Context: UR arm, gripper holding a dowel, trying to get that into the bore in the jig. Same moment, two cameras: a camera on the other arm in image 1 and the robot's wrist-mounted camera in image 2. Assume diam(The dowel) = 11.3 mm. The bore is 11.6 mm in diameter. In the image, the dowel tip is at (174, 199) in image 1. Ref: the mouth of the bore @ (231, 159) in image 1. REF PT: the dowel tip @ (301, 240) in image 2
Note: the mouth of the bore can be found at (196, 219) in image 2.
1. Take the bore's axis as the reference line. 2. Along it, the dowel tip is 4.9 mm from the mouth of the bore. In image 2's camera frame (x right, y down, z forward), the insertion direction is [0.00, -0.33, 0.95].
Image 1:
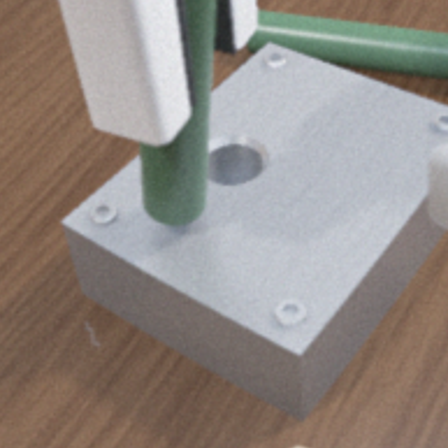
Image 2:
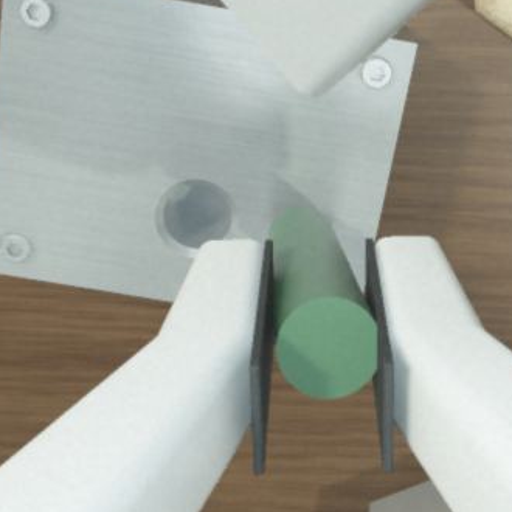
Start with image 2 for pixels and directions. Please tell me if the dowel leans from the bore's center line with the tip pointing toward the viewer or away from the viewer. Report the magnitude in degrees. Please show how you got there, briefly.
If it were straight, the dowel would be seen about 21° from end-on
It's seen about 12° from end-on
Its tail end leans 21 - 12 = 9° toward the viewer, so its tip points away from the viewer
Answer: 9° away
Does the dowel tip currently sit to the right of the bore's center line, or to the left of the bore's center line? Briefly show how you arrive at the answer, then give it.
Tip at (301, 240), bore at (196, 219)
Gap along the axis ≈ 4.9 mm
Pushed straight in, it lands at (301, 230)
Its miss has a component of 105.3 px to the right
Scale that way ≈ 5.97 px/mm
Offset = 105.3 / 5.97 = 17.6 mm
Answer: right
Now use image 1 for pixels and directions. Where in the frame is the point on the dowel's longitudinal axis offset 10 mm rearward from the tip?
(174, 163)
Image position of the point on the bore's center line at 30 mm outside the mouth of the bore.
(218, 28)
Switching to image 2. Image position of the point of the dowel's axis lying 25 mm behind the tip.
(310, 277)
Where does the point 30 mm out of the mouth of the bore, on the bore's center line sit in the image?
(172, 294)
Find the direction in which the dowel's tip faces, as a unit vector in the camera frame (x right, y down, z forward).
[-0.06, -0.16, 0.98]
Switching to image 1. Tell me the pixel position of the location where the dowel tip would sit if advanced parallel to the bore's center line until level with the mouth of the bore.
(177, 219)
